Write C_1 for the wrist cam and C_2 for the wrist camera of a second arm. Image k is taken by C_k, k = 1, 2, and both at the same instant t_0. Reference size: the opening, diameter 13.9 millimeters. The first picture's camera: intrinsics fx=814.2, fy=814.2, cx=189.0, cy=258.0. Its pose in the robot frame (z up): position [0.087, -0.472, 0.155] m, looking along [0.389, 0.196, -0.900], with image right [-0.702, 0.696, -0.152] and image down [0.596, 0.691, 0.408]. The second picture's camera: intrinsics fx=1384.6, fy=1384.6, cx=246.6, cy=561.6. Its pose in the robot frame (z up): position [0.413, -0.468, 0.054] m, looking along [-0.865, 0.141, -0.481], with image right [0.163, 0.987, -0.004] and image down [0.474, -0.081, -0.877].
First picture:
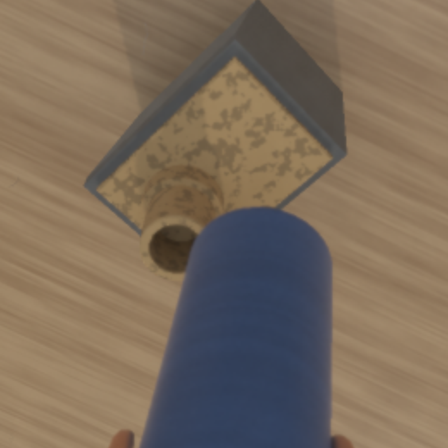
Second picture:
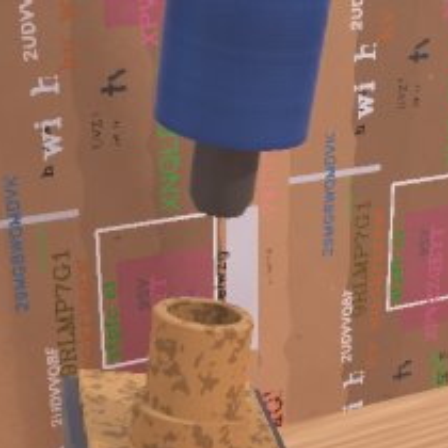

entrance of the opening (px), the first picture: (176, 249)
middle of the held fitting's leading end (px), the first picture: (266, 224)
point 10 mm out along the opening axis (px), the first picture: (173, 270)
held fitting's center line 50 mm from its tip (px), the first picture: (245, 376)
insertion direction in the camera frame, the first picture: [0.05, -0.50, 0.86]
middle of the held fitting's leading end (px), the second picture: (219, 208)
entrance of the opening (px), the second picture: (204, 312)
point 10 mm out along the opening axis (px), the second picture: (210, 259)
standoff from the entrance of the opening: 13.4 mm
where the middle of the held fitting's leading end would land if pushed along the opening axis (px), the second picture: (210, 274)
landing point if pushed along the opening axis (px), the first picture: (264, 198)
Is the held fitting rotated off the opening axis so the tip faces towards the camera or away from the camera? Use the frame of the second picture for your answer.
away
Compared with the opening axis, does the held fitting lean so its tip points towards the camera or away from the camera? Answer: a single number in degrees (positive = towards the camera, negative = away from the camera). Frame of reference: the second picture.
-7
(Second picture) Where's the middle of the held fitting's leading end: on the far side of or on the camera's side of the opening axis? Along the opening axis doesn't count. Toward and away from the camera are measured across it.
far side
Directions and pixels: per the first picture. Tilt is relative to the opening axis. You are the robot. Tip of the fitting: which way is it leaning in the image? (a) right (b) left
a
